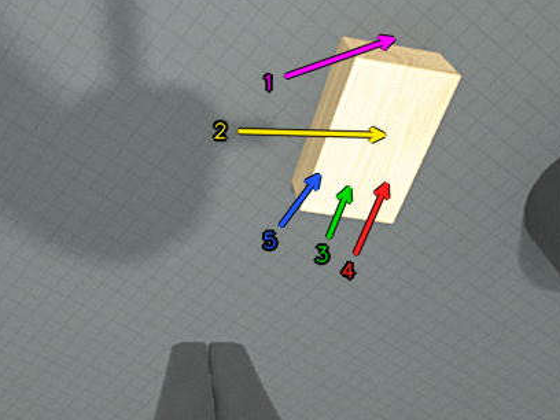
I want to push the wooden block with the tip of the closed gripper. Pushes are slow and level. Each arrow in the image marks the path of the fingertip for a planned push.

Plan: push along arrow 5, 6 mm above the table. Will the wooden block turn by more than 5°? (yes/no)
no
